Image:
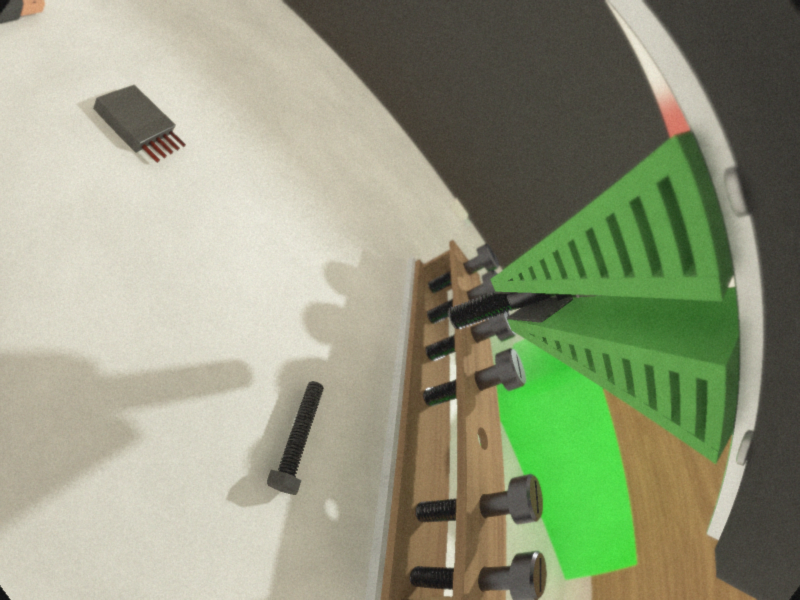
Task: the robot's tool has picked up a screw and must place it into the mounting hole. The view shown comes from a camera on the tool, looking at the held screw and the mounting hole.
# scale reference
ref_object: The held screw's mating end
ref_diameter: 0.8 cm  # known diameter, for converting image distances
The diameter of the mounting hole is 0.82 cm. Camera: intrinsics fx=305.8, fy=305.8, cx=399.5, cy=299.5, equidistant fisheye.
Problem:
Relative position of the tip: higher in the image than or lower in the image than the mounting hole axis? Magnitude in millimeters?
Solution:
higher, 41.9 mm

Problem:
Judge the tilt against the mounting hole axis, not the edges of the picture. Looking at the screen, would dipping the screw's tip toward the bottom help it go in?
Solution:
Yes

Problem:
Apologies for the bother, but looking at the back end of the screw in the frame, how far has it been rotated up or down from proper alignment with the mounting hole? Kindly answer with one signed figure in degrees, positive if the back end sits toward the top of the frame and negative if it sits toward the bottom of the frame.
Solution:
-5.4°

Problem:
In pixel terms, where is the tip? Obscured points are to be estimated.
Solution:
(453, 318)

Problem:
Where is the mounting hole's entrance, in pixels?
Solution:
(483, 438)

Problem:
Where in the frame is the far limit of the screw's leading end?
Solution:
(458, 319)

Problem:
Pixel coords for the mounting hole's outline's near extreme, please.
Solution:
(478, 442)

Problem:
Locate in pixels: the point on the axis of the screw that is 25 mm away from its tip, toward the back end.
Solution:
(524, 293)

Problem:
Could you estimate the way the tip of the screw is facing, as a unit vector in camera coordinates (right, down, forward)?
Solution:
[-0.80, 0.33, 0.50]

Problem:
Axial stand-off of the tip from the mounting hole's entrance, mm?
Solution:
6.0 mm

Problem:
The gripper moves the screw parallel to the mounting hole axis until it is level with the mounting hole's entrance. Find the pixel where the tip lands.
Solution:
(438, 325)
